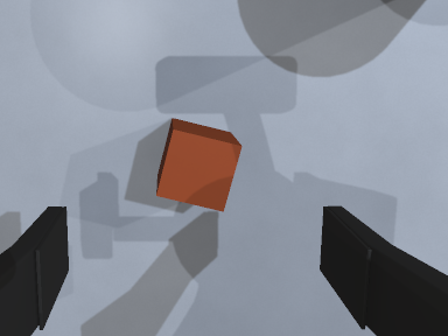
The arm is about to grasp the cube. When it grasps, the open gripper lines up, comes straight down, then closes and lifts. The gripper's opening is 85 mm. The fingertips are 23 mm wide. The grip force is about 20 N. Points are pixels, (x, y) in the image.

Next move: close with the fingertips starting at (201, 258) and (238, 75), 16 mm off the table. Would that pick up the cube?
Yes.
